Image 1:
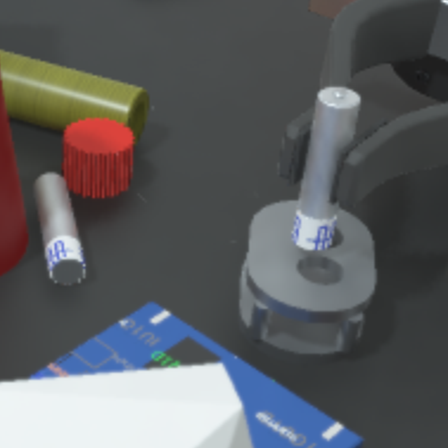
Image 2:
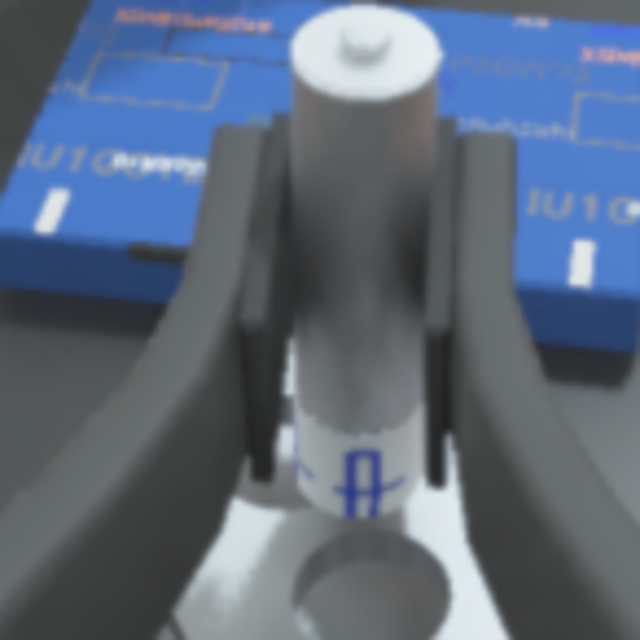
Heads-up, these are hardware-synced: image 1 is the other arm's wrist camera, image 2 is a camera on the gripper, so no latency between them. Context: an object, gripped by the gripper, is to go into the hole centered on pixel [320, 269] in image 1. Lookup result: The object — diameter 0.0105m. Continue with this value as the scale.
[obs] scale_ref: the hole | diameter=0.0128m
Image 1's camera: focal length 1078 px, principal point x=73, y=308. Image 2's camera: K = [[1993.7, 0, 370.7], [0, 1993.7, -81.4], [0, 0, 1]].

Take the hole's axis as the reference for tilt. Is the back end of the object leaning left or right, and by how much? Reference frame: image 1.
Left, 2°
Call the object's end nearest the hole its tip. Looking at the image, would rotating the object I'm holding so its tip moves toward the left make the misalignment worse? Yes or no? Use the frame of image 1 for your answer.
No
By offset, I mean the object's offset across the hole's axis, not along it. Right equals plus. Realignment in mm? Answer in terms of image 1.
4.2 mm
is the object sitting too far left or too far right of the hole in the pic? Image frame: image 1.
too far left
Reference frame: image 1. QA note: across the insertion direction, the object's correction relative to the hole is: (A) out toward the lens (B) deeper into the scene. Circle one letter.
A
